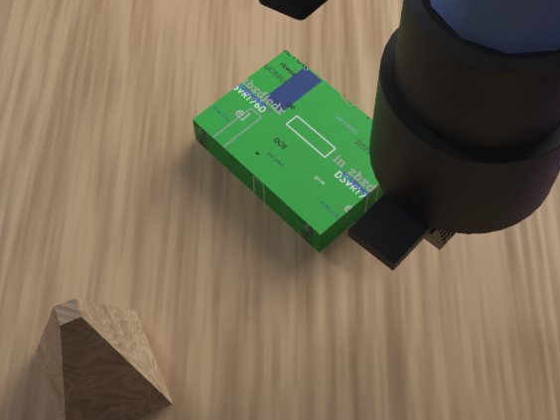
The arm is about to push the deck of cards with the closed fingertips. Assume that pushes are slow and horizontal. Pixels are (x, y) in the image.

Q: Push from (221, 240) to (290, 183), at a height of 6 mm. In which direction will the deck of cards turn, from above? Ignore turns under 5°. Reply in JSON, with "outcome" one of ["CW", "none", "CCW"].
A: {"outcome": "CCW"}
